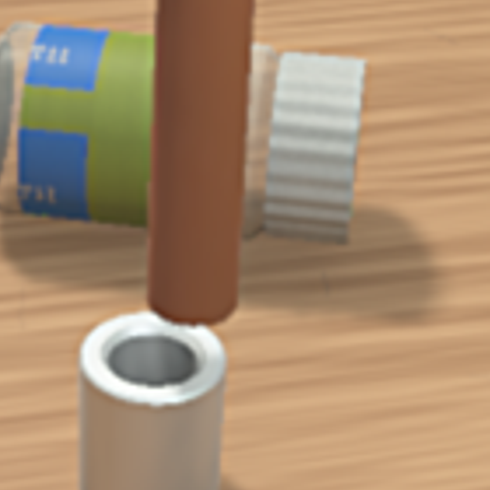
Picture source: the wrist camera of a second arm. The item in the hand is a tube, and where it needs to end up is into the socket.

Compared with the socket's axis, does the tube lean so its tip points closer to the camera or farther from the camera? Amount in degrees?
0°
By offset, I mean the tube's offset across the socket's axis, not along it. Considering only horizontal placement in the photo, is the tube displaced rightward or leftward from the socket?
It's displaced rightward.
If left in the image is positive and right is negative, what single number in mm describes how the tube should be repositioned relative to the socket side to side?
+4 mm
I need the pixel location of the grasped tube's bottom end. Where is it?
(191, 300)
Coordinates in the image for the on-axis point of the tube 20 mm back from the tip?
(198, 152)
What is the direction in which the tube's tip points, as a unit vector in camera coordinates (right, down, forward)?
[-0.01, 0.89, 0.46]
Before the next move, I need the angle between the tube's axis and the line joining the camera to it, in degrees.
55
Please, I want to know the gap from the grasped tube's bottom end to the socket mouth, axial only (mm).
8
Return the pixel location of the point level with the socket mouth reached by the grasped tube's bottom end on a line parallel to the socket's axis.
(189, 357)
